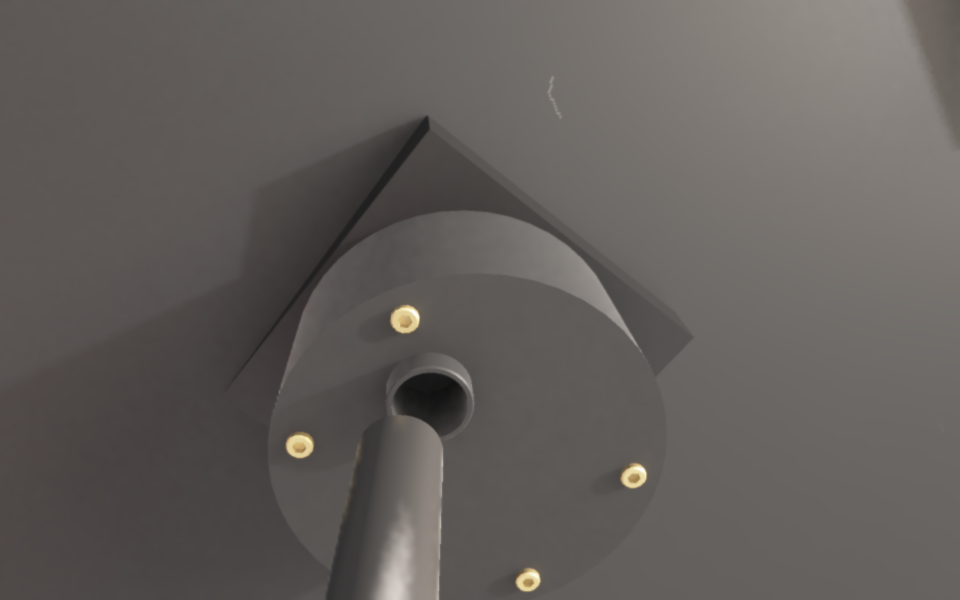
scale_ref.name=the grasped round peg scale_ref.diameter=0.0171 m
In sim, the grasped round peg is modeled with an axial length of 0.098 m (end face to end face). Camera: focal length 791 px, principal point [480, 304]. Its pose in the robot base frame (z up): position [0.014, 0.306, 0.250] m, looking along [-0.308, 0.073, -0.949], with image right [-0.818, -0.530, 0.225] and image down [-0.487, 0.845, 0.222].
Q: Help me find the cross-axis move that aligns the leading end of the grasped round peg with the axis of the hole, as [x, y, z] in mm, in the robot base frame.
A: [-6.6, -1.6, 0.5]
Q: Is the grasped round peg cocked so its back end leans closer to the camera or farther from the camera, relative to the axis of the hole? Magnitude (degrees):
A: Closer, 2°
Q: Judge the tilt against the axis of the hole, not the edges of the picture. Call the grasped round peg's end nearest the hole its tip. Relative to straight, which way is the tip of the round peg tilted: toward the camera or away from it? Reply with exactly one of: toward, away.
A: away
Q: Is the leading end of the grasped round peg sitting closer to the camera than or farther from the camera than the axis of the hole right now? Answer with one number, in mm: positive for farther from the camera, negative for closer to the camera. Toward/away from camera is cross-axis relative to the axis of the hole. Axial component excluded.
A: -2
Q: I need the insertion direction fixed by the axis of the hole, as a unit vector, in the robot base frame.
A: [-0.02, -0.23, -0.97]
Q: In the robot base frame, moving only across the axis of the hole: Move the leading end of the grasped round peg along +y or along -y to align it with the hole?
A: -y
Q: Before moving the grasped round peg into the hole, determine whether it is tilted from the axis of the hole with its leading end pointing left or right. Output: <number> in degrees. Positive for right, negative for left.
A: 3
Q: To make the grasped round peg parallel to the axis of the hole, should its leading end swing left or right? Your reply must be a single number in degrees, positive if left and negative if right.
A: 3
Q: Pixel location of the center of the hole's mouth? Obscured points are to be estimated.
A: [430, 406]
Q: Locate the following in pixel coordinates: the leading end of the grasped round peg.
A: [400, 452]
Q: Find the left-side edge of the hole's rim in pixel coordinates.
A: [391, 407]
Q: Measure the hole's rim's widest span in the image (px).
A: 77 px
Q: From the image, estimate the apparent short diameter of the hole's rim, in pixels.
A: 66 px
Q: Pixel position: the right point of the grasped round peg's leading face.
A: [443, 452]
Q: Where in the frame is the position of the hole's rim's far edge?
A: [430, 438]
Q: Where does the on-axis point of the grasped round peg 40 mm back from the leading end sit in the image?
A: [382, 594]
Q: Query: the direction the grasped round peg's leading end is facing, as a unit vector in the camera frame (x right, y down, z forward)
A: [-0.03, -0.37, 0.93]
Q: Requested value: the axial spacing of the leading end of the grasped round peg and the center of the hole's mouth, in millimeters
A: 21 mm
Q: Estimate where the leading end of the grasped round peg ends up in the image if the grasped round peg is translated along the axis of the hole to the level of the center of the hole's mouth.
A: [401, 398]
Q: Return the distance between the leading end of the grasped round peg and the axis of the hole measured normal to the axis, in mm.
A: 7 mm
